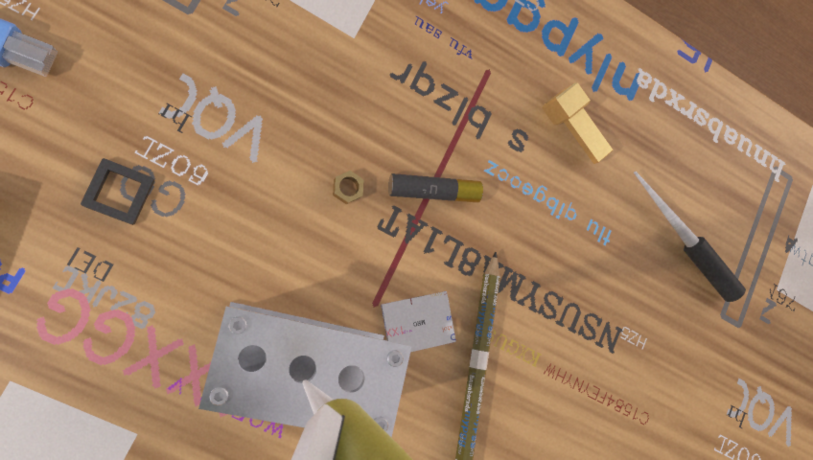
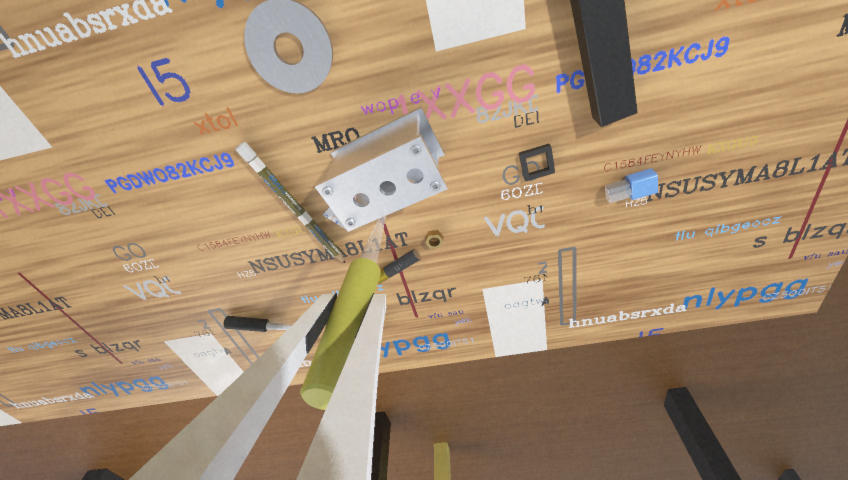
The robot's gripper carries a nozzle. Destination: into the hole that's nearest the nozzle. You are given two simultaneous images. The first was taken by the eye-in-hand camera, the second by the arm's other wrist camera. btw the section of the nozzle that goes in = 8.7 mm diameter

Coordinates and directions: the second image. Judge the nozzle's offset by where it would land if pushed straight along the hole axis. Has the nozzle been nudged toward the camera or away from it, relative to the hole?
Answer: Toward it
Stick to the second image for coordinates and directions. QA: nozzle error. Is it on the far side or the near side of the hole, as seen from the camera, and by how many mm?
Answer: Near side, 1.4 mm
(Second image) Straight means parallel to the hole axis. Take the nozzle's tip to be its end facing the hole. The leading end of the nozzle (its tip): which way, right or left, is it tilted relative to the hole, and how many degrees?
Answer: Right, 5°
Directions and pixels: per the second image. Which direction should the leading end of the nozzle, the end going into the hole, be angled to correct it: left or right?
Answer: left
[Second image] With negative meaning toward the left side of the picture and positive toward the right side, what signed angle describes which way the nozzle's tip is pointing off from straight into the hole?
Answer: +5°
